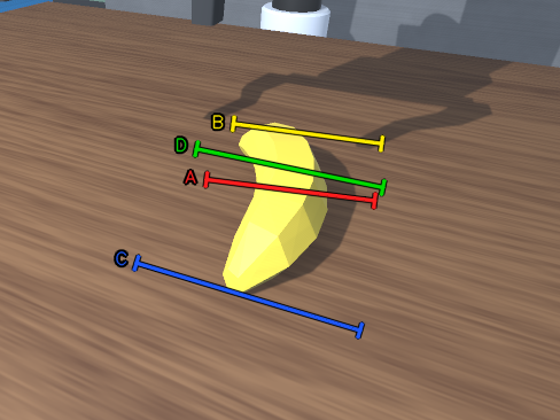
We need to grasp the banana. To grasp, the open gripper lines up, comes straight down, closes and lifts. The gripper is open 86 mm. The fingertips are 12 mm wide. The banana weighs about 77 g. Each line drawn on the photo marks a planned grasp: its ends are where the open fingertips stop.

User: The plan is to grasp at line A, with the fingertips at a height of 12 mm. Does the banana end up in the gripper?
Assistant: Yes.
